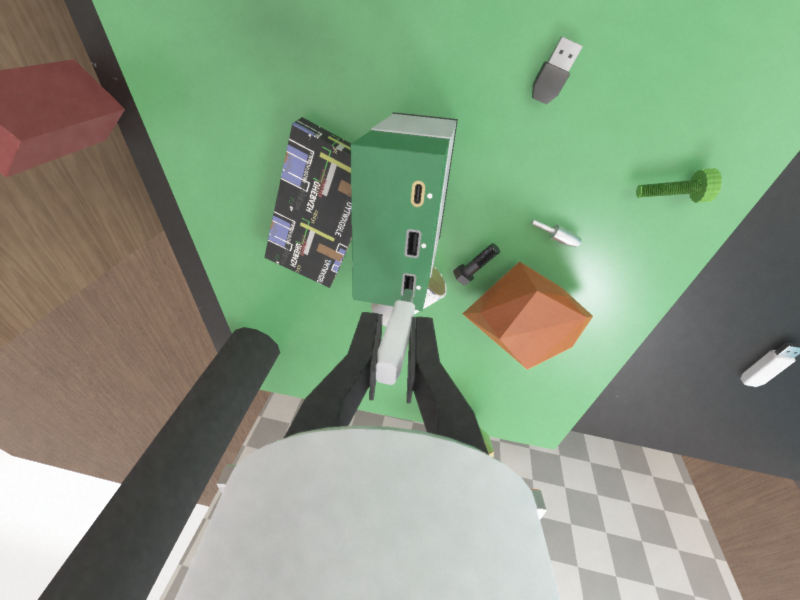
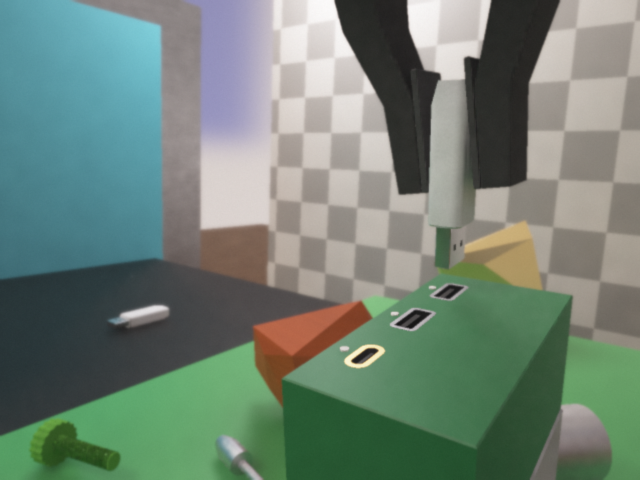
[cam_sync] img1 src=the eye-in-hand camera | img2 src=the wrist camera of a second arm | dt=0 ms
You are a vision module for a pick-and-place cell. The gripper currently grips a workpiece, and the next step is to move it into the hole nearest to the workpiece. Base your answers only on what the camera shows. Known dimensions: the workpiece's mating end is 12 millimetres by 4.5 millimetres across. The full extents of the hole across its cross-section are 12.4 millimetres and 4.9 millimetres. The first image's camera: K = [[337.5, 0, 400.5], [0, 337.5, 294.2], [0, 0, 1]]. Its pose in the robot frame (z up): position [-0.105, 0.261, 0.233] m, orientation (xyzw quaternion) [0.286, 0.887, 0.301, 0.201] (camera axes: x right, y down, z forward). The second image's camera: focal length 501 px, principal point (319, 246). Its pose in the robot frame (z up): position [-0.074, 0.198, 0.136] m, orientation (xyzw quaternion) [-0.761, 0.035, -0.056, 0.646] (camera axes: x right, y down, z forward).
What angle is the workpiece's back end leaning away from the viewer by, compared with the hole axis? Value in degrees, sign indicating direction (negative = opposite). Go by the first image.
-0.8
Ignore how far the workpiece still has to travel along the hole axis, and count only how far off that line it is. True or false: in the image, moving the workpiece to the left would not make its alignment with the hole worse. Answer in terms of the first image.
True
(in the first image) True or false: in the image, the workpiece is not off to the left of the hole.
True
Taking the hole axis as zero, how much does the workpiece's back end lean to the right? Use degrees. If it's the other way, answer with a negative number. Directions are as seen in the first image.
-0.6
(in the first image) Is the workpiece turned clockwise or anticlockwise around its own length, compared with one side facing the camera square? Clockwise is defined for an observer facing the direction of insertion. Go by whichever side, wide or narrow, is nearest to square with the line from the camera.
Anticlockwise
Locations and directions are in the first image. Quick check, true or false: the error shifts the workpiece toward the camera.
False
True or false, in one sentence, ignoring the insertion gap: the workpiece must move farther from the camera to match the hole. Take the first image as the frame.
False, it must not move farther from the camera.
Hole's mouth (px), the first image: (408, 285)
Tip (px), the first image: (408, 299)
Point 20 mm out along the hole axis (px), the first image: (401, 308)
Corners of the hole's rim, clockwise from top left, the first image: (404, 274), (414, 276), (412, 296), (403, 294)
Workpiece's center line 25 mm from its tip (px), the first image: (398, 330)
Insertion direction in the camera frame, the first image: [0.18, -0.56, 0.81]
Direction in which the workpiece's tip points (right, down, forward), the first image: [0.18, -0.55, 0.82]
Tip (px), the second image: (449, 263)
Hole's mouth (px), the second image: (449, 291)
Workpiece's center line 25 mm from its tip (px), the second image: (453, 177)
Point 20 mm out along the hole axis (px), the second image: (452, 224)
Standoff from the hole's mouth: 7.7 mm
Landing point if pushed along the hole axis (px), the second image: (448, 288)
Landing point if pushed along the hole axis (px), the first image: (410, 290)
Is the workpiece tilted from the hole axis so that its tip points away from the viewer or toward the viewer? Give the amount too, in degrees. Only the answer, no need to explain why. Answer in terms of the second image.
1.0 degrees away
